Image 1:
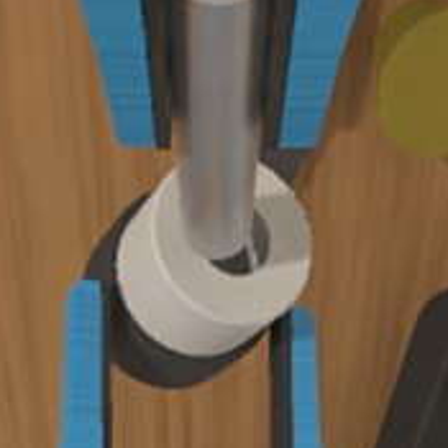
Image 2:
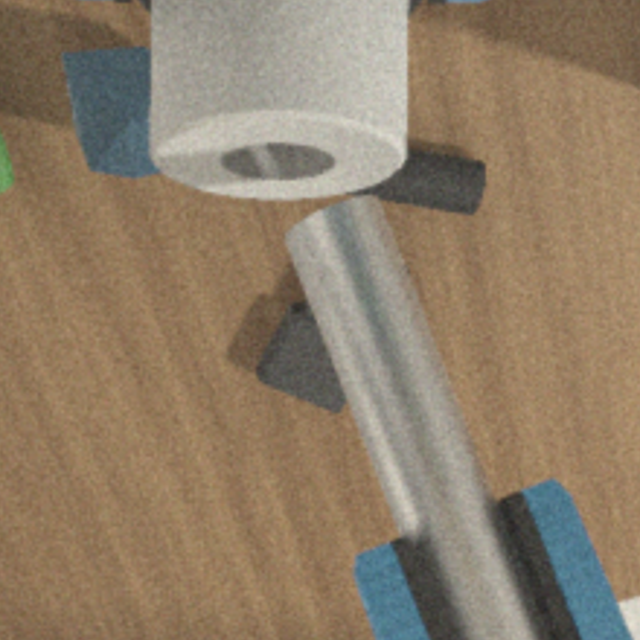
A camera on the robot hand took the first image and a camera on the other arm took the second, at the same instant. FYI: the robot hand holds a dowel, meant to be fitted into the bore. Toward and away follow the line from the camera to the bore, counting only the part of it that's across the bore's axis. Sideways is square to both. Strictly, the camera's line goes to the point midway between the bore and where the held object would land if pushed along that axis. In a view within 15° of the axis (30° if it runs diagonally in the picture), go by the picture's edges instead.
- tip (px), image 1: (216, 223)
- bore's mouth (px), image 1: (234, 237)
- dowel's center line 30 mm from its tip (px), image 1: (218, 76)
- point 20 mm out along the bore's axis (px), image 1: (315, 159)
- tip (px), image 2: (331, 219)
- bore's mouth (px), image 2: (277, 162)
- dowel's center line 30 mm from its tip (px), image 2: (472, 580)
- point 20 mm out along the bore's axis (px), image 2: (275, 419)
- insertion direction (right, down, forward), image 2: [0.01, -1.00, -0.01]
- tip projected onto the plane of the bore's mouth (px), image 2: (332, 159)
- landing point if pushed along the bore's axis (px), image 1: (200, 240)
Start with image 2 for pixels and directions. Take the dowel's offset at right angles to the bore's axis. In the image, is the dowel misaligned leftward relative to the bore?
No
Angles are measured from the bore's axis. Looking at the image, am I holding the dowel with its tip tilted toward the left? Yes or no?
Yes
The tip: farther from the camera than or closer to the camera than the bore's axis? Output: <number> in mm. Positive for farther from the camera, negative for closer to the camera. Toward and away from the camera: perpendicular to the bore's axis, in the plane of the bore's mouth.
-0.8
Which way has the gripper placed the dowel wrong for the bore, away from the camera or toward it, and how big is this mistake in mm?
Toward the camera, 0.8 mm.
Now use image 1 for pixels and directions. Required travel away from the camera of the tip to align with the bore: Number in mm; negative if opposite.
+3.5
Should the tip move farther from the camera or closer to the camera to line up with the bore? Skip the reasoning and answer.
farther
